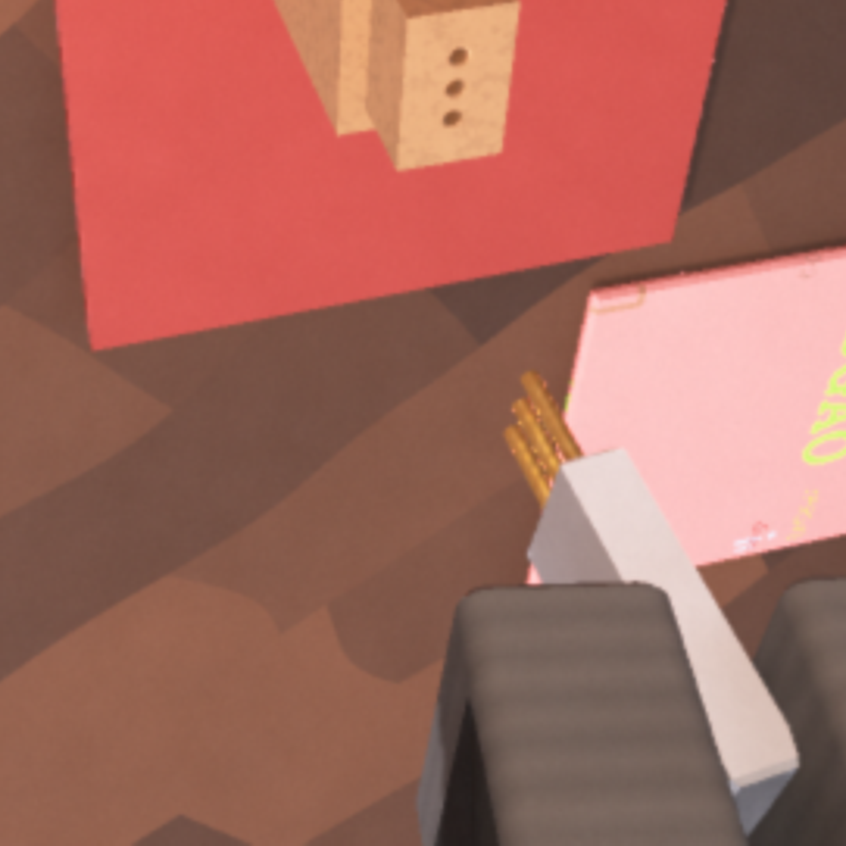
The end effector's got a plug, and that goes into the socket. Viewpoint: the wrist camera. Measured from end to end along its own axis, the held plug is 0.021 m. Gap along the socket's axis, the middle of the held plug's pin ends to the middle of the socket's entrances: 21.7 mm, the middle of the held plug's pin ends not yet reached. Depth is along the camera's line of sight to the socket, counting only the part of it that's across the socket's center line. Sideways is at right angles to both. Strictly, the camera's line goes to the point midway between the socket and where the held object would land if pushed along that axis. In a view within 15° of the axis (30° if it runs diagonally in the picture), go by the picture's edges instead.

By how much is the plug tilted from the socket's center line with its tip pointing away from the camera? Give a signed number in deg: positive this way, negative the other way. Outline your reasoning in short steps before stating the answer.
If it were straight, the plug would be seen about 55° from end-on
It's seen about 63° from end-on
Its back end leans 63 - 55 = 8° away from the camera, so its tip points towards the camera
Answer: -8

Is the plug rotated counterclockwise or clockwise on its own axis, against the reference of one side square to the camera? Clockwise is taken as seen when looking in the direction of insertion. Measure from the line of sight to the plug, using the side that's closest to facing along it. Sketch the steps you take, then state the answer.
Across its tip, its midline runs from (512, 405) to (527, 402)
Square to the camera, that would run from (512, 407) to (527, 400)
So it's rolled about 26° clockwise
Answer: clockwise

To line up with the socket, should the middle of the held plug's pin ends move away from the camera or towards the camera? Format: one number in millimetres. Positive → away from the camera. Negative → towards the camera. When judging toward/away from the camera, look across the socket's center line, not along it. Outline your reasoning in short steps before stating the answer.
Tip at (520, 403), socket at (456, 88)
Gap along the axis ≈ 21.7 mm
Pushed straight in, it lands at (389, 148)
Its miss has a component of 20.7 px away from the camera
Scale that way ≈ 11.06 px/mm
Offset = 20.7 / 11.06 = 1.9 mm
Answer: -1.9
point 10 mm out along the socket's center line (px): (517, 190)
